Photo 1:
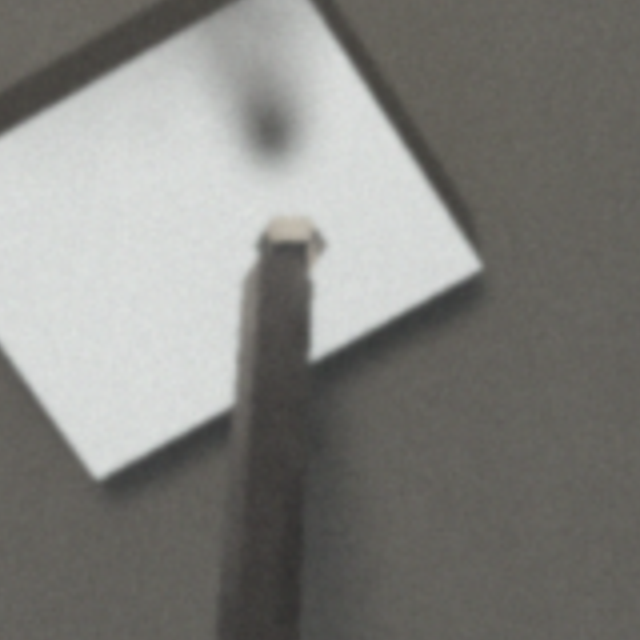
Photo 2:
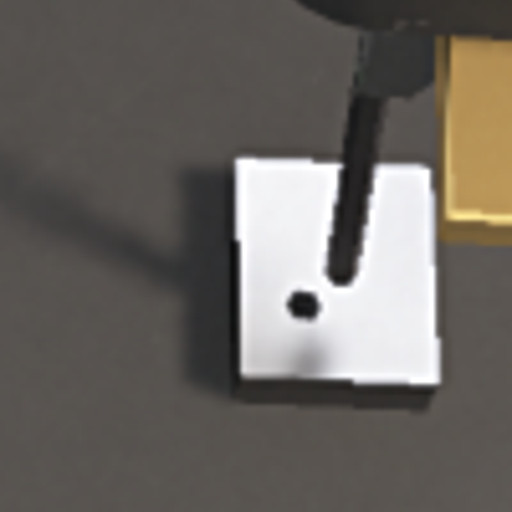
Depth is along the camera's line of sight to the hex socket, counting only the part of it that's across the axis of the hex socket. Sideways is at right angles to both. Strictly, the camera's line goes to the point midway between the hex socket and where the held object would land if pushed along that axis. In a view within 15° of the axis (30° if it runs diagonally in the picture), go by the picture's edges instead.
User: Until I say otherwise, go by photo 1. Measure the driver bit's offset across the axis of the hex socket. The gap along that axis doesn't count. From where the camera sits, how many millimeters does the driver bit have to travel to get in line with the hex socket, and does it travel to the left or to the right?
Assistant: 0.9 mm, to the right

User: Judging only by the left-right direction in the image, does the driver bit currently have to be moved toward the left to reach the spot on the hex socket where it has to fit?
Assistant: No

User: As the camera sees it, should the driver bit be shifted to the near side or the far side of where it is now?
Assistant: the far side

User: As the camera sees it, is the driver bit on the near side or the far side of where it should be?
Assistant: the near side

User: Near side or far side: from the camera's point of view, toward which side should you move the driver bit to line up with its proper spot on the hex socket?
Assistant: Far side

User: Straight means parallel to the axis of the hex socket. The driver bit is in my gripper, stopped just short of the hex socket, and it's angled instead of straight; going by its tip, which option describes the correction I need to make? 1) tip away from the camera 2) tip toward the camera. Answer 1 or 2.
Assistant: 1

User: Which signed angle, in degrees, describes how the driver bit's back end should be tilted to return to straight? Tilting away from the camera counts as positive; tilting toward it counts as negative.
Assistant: -6°

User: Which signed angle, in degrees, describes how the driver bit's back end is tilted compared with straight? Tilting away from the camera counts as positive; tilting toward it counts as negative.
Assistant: +6°

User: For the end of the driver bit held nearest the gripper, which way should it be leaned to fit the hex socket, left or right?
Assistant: right
